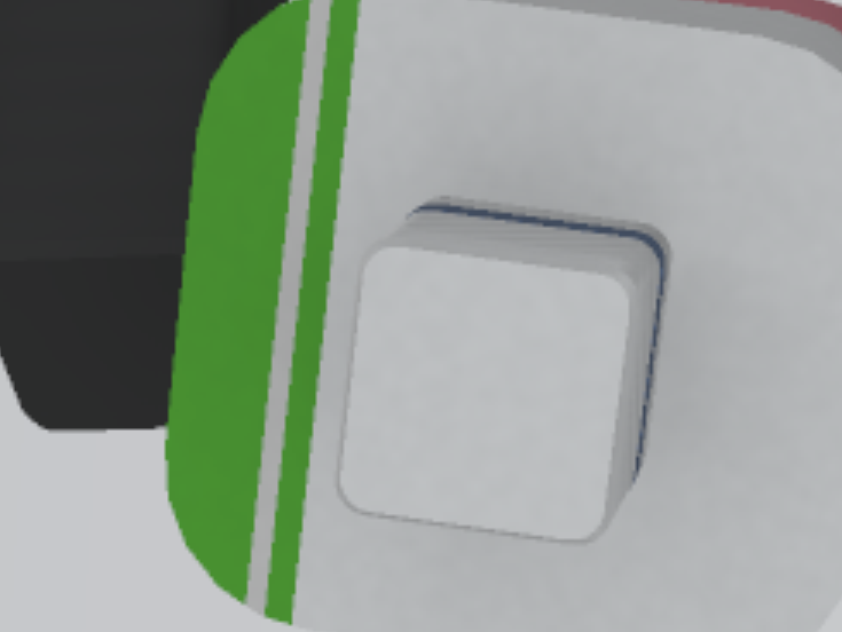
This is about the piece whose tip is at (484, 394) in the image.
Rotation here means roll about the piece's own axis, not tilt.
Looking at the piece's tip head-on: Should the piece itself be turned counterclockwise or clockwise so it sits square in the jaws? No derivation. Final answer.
counterclockwise
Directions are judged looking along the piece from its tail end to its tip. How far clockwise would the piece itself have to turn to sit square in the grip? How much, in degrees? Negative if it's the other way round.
9.9
